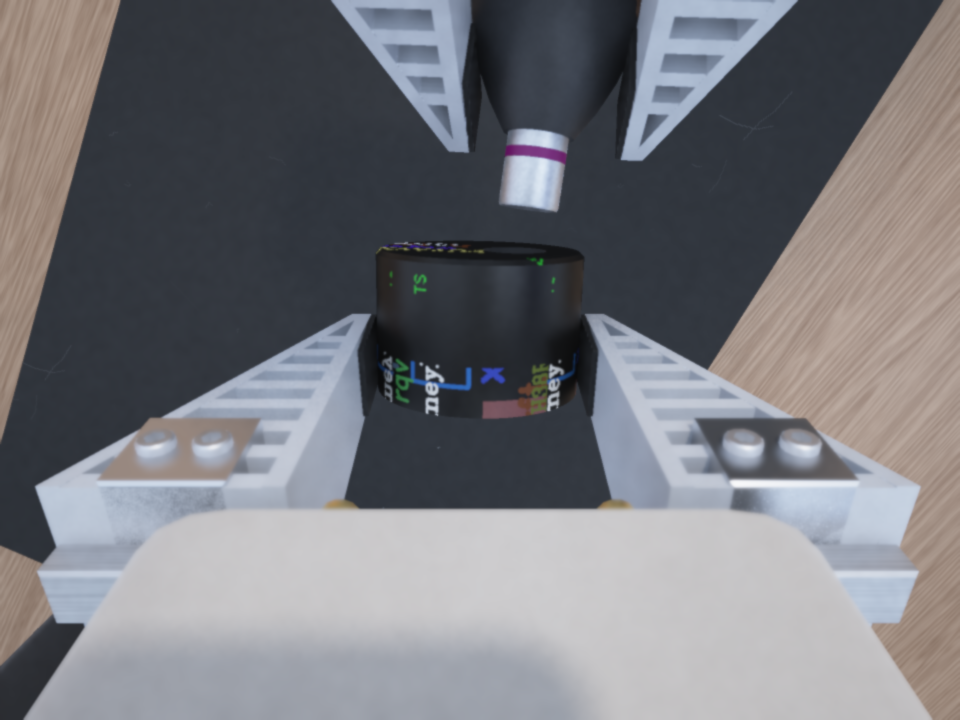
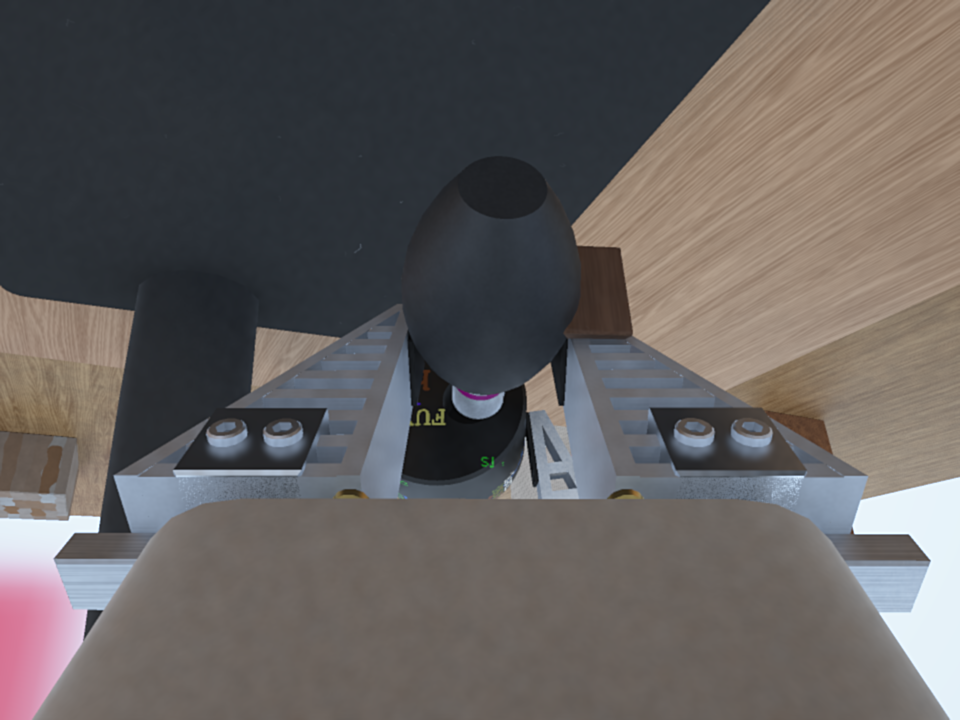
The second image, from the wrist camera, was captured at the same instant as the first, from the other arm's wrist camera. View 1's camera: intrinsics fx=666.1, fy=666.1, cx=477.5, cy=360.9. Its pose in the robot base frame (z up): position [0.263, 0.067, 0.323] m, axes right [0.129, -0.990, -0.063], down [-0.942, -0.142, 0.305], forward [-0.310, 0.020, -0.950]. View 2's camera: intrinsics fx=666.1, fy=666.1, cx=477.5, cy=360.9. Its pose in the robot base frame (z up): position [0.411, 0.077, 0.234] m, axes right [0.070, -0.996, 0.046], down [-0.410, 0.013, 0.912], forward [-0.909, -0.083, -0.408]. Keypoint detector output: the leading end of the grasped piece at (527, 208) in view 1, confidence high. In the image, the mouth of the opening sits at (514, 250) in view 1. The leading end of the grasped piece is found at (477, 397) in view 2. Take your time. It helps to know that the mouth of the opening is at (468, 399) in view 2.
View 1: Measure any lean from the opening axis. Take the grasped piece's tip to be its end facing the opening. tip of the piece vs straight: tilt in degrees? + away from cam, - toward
-6°

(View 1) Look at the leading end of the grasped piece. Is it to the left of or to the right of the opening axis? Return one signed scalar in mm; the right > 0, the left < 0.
2.6

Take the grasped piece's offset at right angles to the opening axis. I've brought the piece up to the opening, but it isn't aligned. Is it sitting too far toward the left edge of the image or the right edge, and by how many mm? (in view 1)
The right edge, 2.6 mm

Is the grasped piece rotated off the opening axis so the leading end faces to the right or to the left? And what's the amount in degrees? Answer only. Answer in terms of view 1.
Left, 6°

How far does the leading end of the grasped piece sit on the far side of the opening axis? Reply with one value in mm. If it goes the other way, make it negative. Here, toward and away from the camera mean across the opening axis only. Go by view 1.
-3.7
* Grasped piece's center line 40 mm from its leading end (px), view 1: (555, 14)
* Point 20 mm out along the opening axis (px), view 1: (517, 158)
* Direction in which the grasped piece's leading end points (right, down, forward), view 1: [-0.13, 0.98, 0.17]
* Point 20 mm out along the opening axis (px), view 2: (464, 367)
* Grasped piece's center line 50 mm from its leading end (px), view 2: (492, 270)
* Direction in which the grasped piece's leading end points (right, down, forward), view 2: [-0.06, 0.54, 0.84]
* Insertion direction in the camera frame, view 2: [0.04, 0.45, 0.89]
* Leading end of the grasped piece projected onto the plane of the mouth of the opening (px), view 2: (479, 411)
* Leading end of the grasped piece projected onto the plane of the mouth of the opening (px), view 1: (526, 252)

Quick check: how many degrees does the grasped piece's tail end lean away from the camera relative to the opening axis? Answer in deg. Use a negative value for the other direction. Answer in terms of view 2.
5

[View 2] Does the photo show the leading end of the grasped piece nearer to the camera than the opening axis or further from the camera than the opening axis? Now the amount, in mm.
Nearer, 3.8 mm
